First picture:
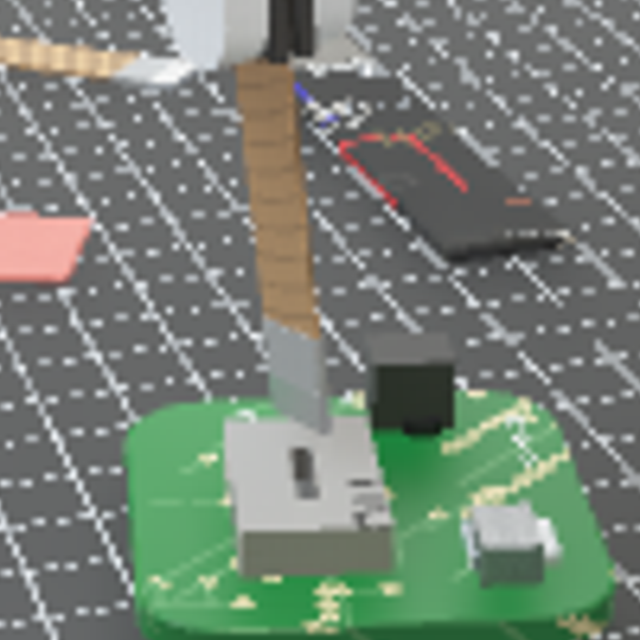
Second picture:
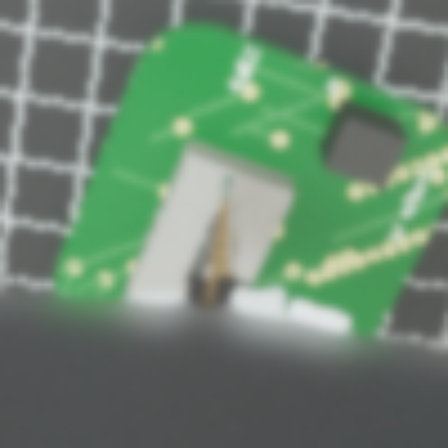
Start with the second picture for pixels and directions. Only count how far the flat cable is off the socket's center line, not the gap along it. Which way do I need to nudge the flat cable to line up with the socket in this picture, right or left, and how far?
Left, 3.0 mm

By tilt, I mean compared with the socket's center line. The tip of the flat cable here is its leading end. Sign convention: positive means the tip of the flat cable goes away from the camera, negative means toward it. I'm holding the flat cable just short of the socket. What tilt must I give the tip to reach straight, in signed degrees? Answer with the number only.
-8

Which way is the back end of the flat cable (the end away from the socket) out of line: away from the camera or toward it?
Toward it

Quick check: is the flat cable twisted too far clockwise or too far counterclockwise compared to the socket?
counterclockwise

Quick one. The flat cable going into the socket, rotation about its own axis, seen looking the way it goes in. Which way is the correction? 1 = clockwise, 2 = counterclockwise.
1

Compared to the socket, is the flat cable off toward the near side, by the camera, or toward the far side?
Toward the near side, 6.4 mm.

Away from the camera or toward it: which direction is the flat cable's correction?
Away from the camera.

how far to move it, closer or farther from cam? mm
farther, 6.4 mm

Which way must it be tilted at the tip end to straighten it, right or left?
left
